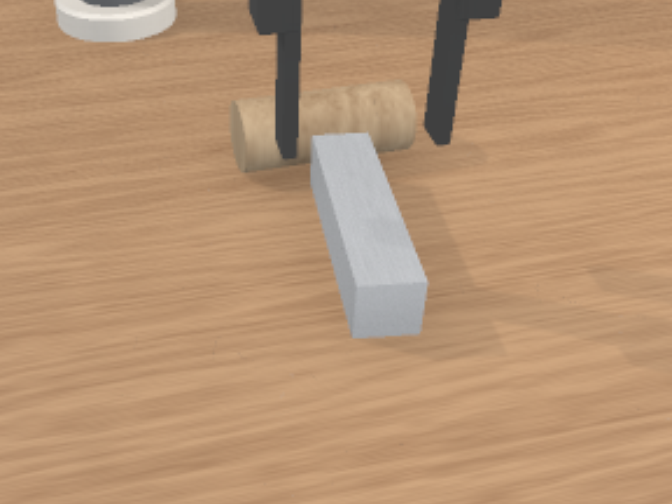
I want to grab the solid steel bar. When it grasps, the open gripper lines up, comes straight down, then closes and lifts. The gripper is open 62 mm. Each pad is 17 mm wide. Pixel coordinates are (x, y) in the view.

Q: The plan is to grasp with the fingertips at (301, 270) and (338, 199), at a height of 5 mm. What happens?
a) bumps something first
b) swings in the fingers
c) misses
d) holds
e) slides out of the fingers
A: a
